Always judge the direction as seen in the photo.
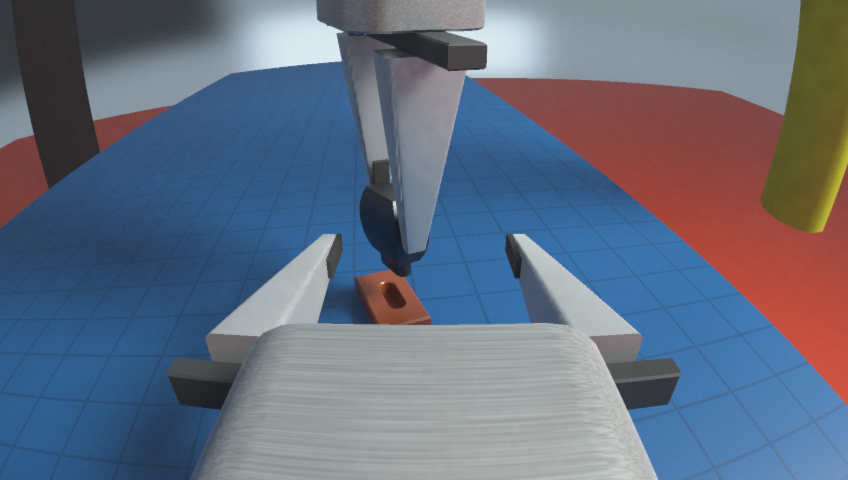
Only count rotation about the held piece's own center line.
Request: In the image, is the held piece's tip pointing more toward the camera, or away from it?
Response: away
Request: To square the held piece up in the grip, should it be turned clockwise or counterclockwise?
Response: clockwise
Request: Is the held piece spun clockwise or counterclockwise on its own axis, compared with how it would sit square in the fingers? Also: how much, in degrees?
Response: counterclockwise, 10°
